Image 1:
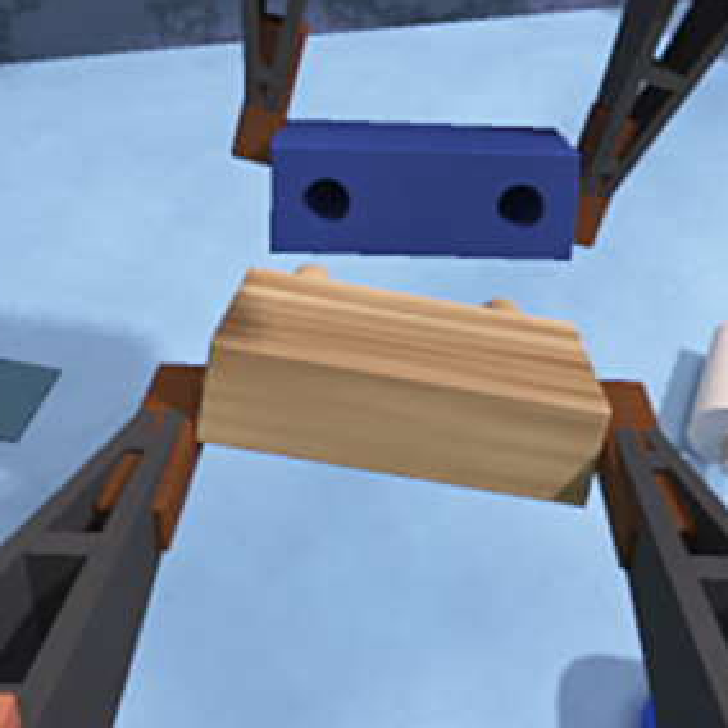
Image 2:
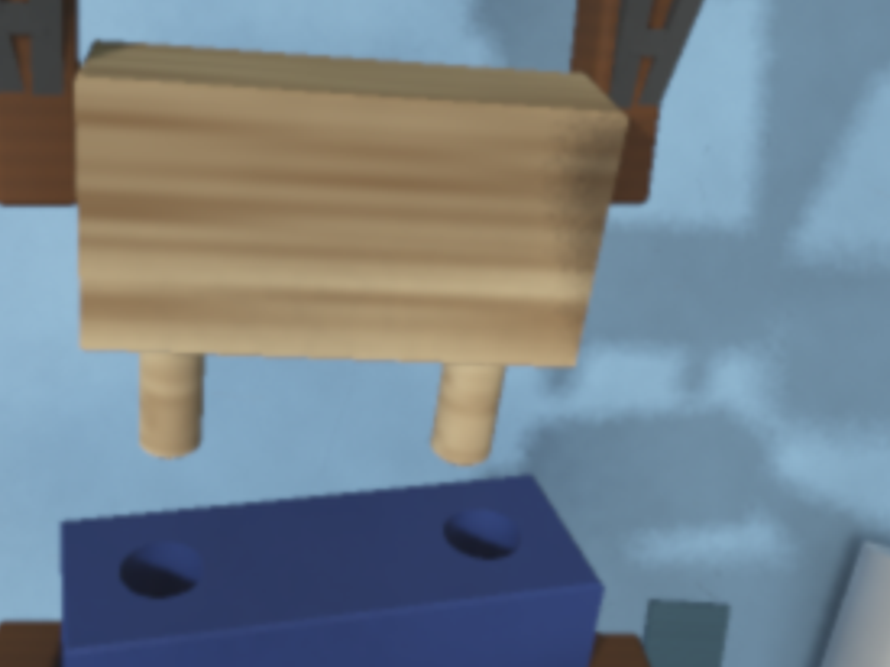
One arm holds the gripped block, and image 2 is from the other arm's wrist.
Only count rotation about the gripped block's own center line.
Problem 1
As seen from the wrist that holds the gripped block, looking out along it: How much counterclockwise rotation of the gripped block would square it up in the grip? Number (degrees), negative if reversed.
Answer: 8

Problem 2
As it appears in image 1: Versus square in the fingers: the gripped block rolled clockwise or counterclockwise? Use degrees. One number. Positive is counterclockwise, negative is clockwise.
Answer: -8

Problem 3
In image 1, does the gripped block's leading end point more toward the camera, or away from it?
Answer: away

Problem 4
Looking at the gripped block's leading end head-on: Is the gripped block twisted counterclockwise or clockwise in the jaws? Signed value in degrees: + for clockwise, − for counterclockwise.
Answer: -8
